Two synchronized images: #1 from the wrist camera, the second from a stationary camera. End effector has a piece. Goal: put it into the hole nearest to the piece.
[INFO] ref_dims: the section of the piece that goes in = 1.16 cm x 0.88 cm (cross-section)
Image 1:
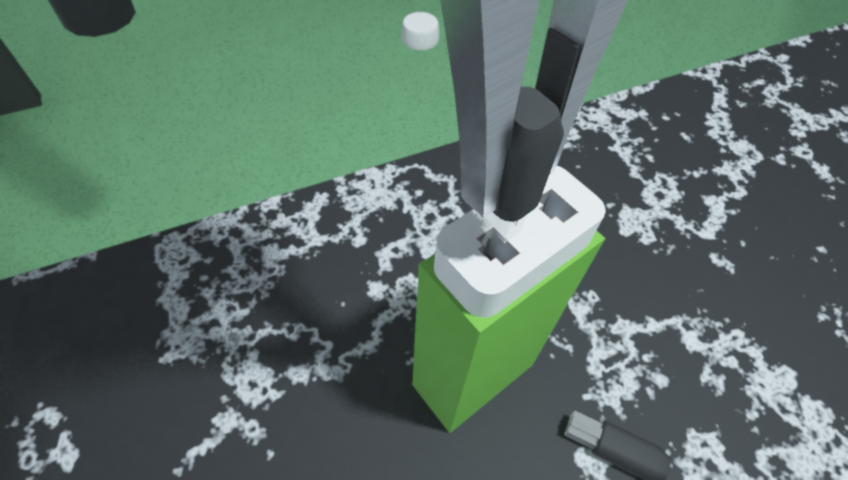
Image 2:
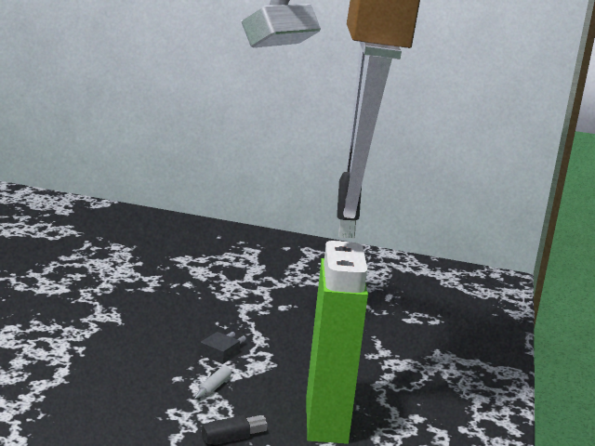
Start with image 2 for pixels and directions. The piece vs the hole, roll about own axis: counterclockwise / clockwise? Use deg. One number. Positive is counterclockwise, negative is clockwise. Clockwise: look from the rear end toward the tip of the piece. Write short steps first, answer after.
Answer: Across its tip, its midline runs from (338, 236) to (354, 237)
Matched to the hole, that would run from (338, 236) to (354, 237)
So it's rolled about 0°
Final answer: 0
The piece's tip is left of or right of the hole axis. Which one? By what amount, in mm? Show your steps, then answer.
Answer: Tip at (346, 236), hole at (343, 249)
Gap along the axis ≈ 10.2 mm
Pushed straight in, it lands at (345, 249)
Its miss has a component of 2.0 px right
Scale that way ≈ 1.34 px/mm
Offset = 2.0 / 1.34 = 1.5 mm
Final answer: Right, 1.5 mm
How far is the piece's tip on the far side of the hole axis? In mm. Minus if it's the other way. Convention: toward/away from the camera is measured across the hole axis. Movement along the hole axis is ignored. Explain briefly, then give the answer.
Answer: Image 2: tip at (346, 236), hole at (343, 249)
Image 1: tip at (499, 224), hole at (498, 245)
Let g be the gap along the axis, d the offset away from image 2's camera, and s the offset to the right in image 2
s ≈ 1.5 mm
In image 2 it looks 9.6 mm out along the axis: 0.92 g + 0.38 d = 9.6
In image 1 it looks 6.3 mm out along the axis: 0.56 g - 0.63 d + 0.54 s = 6.3
Solving: g = 10.3 mm, d = 0.4 mm
Final answer: 0.4
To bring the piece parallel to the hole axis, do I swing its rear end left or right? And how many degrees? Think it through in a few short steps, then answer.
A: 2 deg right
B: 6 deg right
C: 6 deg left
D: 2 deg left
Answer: Tip at (346, 236)
10 mm back along its center line: (347, 224)
If it were straight, that would be at (348, 224)
The difference has a component of 0.6 px left
At about 1.36 px/mm, that's 0.6 / 1.36 = 0.4 mm
Its rear end leans asin(0.4 / 10) = 2° that way, so its tip points right
Final answer: A
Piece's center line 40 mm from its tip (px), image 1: (522, 133)
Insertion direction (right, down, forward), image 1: [-0.03, 0.57, 0.82]
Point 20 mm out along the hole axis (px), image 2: (346, 224)
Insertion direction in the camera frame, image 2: [-0.09, 0.93, 0.36]
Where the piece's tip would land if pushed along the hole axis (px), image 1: (494, 242)
